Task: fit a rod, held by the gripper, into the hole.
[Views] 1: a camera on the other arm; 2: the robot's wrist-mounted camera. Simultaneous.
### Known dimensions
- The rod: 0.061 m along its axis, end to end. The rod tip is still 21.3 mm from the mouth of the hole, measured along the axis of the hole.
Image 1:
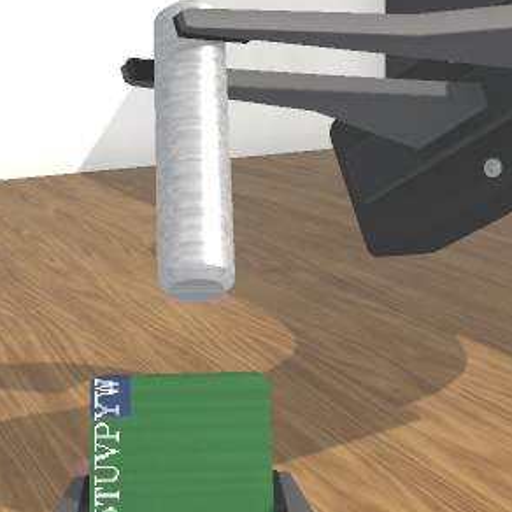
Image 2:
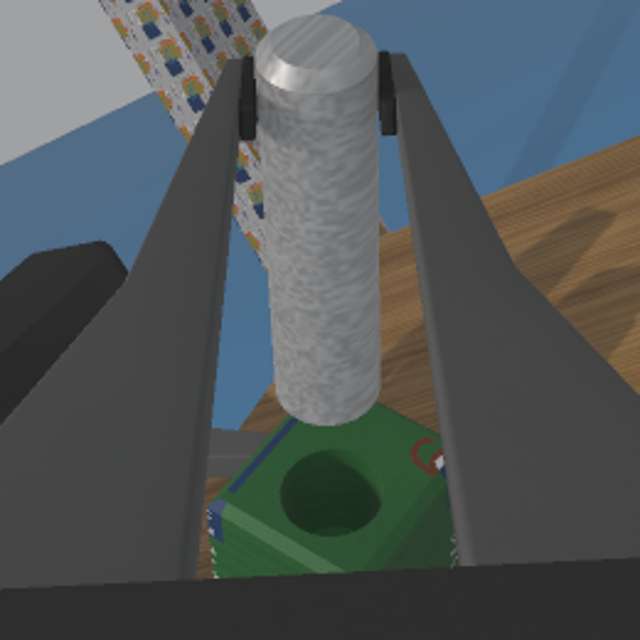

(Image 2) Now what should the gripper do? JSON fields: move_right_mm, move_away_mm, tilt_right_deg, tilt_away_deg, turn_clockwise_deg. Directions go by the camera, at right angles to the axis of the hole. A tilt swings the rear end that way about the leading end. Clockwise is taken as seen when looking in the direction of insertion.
{"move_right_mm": 0.0, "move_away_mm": 0.0, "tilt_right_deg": 0, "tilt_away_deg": 0, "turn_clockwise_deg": 0}
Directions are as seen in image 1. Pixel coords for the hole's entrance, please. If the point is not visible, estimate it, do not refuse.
[199, 399]
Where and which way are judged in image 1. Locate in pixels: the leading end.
[196, 290]
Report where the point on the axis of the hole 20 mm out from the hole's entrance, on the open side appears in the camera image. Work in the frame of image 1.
[196, 297]
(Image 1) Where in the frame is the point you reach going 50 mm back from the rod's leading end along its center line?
[190, 61]
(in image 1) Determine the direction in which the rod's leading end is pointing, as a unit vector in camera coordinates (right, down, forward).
[0.03, 0.94, -0.33]
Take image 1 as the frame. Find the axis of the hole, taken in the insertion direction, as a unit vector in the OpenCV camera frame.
[0.03, 0.94, -0.33]
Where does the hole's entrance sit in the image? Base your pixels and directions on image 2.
[331, 492]
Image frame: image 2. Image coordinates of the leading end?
[328, 393]
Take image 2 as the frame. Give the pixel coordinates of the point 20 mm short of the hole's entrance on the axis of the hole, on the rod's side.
[328, 399]
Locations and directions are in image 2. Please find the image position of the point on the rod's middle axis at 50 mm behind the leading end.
[318, 112]
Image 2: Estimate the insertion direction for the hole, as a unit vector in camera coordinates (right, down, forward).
[0.00, 0.81, 0.58]
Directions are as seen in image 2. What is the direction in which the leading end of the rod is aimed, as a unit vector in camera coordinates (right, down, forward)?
[0.00, 0.81, 0.58]
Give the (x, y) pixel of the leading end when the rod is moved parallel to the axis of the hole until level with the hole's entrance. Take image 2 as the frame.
[331, 492]
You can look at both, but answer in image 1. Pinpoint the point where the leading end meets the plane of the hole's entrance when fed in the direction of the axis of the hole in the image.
[199, 399]
